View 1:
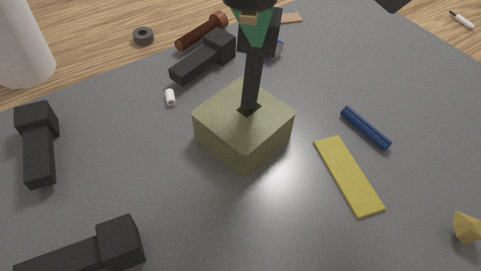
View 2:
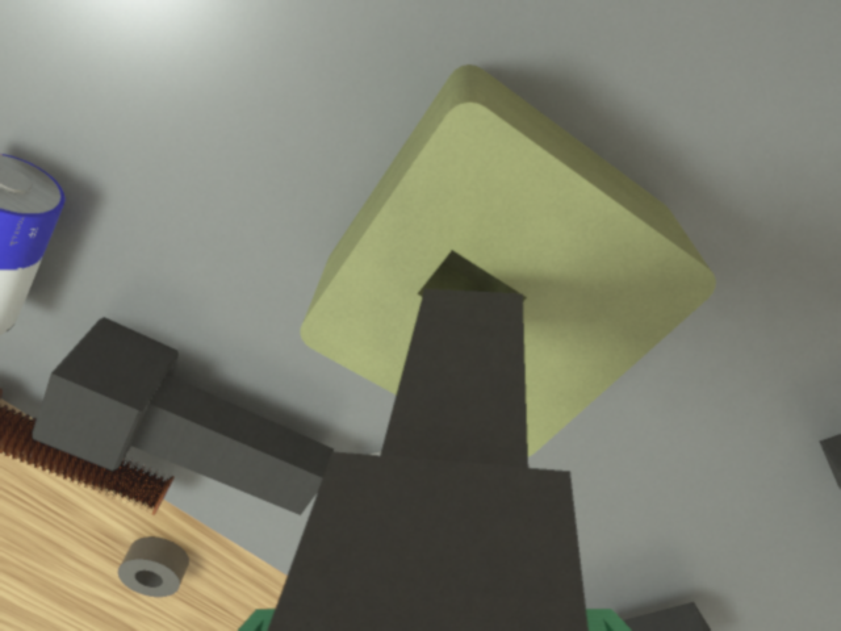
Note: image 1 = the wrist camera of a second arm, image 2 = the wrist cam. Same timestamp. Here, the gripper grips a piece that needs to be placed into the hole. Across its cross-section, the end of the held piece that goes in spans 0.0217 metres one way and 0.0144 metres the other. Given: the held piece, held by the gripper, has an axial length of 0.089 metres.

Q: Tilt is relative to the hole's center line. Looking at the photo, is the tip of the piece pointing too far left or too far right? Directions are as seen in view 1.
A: It's pointing too far left.

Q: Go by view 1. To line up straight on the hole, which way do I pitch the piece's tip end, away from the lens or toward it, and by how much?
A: Away from the lens, 3°

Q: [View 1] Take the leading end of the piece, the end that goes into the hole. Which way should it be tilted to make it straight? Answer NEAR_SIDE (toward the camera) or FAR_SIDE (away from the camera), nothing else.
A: FAR_SIDE

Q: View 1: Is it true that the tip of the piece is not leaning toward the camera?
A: No

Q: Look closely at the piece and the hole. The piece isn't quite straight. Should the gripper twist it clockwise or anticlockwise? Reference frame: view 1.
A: clockwise

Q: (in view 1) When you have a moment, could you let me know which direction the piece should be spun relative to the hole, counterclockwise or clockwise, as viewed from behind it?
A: Clockwise
